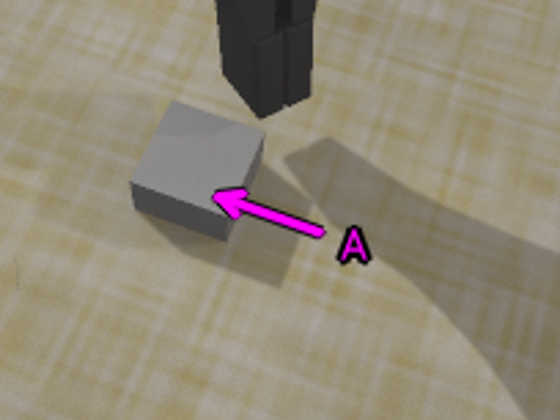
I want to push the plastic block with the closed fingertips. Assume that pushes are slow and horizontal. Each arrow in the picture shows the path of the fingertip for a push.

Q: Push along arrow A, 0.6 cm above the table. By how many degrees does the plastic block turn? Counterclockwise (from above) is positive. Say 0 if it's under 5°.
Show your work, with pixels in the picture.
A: The push goes from (319, 232) to (218, 196).
In the picture, it goes mostly left.
The center of mass is at (198, 170).
The push's line passes below the center of mass.
Pushing left, below the center of mass, turns it clockwise.
Answer: -25
